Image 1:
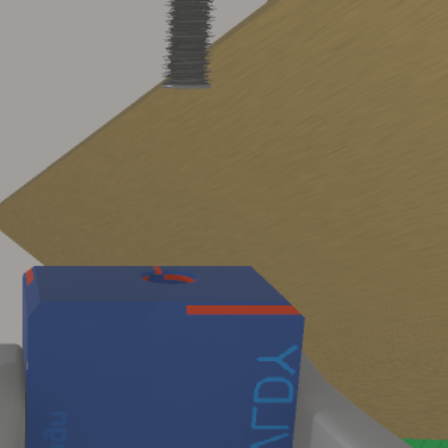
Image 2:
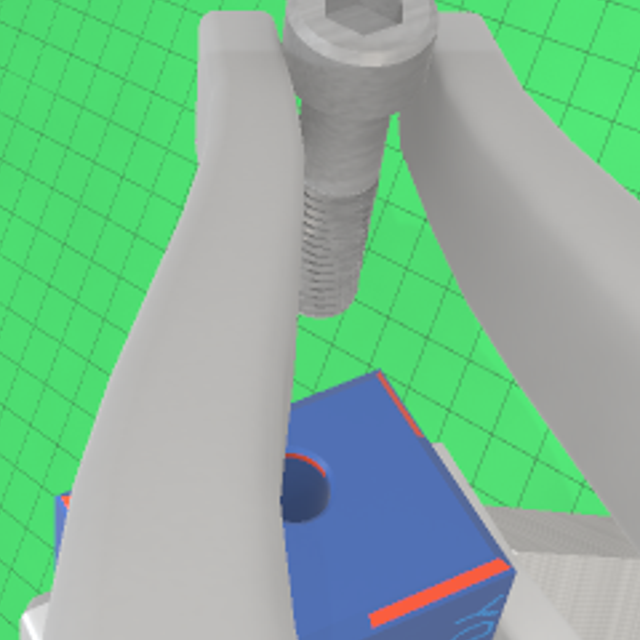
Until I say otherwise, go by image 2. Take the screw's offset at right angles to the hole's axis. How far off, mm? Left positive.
1.0 mm
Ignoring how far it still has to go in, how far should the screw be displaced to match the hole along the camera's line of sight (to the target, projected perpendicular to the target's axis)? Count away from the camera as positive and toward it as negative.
-4.3 mm
